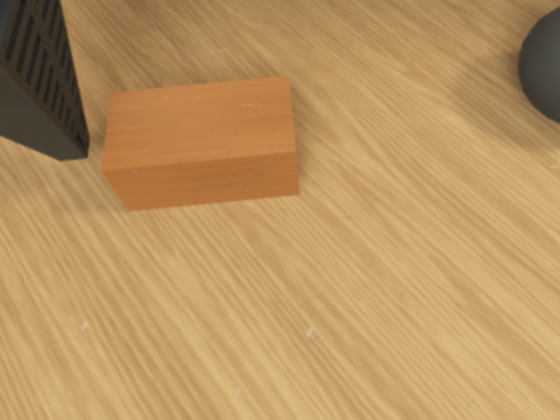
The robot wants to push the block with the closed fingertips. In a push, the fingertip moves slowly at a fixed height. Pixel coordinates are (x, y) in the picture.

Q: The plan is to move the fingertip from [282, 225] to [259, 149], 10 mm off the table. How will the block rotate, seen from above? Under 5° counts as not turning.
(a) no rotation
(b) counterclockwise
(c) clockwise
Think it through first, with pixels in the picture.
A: In the picture, it goes mostly up.
The center of mass is at [207, 144]. Projected to the push's height, it's at [210, 154].
The push's line passes right of the center of mass.
Pushing up, right of the center of mass, turns it counterclockwise.
Answer: b
